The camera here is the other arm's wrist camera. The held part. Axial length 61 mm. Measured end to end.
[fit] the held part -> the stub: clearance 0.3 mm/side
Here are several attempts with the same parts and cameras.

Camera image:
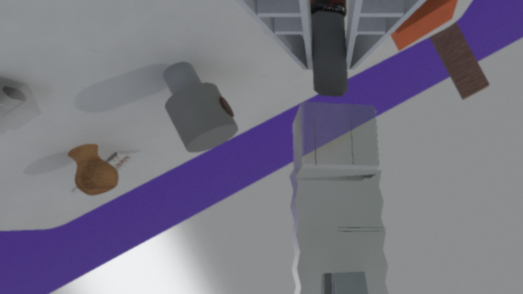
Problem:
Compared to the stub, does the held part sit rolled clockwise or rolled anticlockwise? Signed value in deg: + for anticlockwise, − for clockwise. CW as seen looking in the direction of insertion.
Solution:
0.0
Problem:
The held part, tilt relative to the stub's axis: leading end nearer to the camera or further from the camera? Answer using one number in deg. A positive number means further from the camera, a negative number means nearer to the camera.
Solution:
0.0
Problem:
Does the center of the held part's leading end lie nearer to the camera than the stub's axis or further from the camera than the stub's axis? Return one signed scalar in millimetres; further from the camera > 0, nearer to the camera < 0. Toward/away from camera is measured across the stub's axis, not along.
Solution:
0
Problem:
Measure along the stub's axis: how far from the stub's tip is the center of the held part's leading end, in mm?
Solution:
7 mm

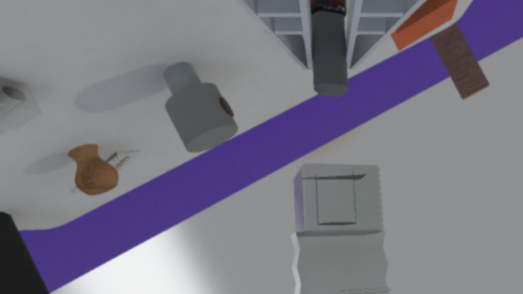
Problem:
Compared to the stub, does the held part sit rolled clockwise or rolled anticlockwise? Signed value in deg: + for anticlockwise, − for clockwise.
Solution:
0.0
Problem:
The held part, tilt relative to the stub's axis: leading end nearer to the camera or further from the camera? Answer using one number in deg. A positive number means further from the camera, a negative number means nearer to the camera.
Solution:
-0.1
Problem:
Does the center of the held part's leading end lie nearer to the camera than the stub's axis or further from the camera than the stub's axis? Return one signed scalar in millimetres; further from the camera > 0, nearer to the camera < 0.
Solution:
0
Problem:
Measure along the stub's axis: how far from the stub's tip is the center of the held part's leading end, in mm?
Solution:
25 mm

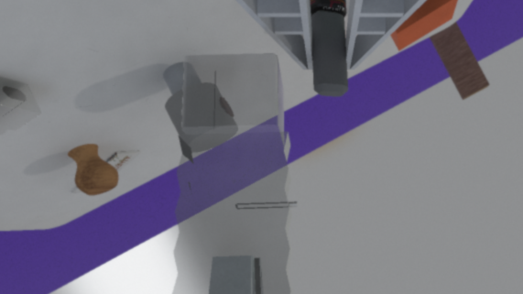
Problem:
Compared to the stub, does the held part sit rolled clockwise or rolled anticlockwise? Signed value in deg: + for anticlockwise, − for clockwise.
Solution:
12.3
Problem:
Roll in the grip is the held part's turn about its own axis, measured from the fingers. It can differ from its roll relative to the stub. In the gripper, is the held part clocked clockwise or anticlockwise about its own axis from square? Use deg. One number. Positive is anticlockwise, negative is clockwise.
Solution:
0.9
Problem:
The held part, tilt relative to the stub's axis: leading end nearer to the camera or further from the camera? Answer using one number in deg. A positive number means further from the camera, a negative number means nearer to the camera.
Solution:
1.3
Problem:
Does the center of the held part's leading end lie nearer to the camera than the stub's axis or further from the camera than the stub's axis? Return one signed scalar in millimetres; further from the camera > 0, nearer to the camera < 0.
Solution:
-17
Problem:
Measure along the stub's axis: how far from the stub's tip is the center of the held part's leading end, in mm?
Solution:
3 mm

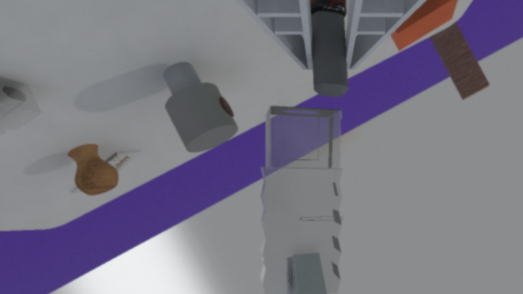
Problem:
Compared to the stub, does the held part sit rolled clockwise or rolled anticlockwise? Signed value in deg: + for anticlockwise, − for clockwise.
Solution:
0.0
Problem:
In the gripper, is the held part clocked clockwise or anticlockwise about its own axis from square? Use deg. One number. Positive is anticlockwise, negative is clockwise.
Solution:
0.0
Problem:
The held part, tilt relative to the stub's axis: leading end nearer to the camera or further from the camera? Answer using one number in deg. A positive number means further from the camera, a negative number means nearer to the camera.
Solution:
-14.7
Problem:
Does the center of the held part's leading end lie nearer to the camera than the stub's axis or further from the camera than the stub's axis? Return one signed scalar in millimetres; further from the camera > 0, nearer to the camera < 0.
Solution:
7
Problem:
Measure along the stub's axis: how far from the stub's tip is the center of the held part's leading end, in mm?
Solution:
2 mm

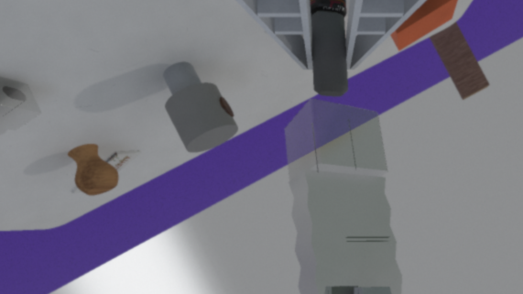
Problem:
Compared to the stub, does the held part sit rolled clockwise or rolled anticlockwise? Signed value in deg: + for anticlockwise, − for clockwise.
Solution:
-16.3
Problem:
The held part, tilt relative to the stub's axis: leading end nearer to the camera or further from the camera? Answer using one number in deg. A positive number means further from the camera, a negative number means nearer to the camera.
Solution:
5.9
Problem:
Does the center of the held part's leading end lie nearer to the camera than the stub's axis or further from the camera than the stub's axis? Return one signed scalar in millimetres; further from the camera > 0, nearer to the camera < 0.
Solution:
-6
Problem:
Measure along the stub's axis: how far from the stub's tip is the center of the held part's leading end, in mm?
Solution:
11 mm

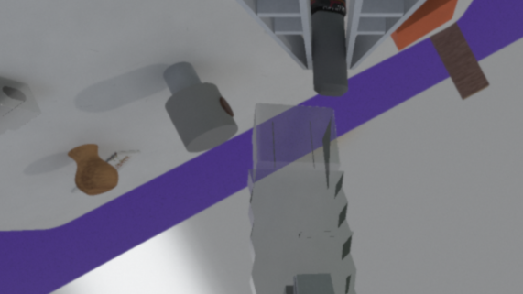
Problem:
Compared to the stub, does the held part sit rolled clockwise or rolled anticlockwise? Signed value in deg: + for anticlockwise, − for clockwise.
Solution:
-0.4
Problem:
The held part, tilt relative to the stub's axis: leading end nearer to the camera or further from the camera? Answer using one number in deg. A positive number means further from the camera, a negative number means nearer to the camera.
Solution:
12.3
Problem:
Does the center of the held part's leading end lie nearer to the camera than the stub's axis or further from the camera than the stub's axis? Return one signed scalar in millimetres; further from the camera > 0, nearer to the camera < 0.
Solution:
-2
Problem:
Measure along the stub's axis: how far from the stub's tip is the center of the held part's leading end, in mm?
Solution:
10 mm

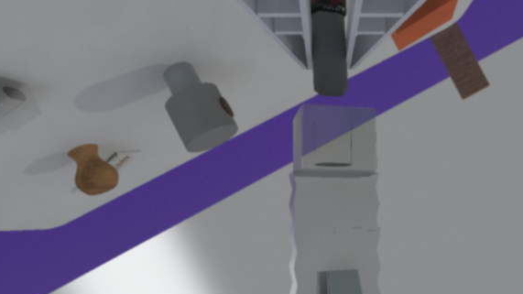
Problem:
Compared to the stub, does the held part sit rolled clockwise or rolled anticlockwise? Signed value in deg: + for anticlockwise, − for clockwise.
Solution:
0.0
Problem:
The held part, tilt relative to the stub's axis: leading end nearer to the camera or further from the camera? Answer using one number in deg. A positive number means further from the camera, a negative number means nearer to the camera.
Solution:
-6.7
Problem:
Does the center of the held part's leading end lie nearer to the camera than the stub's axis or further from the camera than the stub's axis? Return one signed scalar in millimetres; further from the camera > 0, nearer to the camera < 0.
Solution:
0
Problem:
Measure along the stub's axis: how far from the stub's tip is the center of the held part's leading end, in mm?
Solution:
7 mm

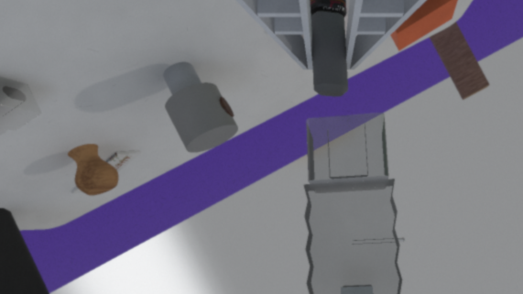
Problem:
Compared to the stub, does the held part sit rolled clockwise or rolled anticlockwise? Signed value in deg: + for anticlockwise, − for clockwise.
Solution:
19.0
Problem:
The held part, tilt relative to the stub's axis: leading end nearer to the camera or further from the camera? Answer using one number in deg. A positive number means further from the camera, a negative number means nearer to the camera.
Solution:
0.0
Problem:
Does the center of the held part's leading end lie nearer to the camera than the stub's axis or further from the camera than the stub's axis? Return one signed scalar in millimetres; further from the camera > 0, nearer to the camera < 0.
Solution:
0
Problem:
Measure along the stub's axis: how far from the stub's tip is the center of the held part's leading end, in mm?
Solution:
11 mm
